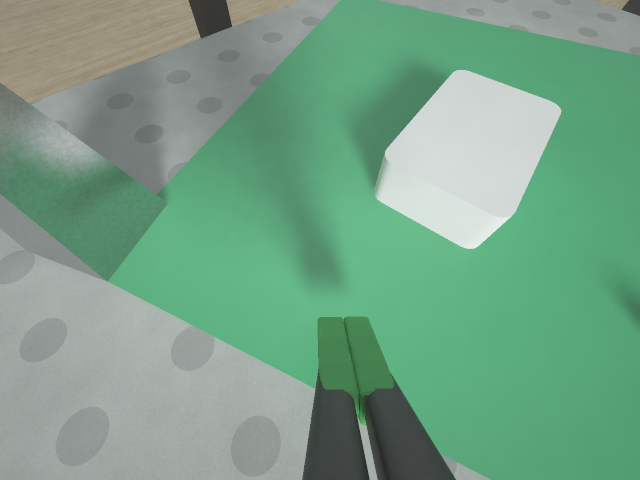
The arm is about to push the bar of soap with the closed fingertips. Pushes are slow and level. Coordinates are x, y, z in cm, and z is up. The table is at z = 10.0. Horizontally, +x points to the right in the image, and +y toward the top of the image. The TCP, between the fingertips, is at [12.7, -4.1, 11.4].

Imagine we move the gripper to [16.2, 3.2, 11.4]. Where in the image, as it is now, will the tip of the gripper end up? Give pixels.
[409, 174]

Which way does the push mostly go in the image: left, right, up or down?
up

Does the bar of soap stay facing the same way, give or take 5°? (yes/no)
no
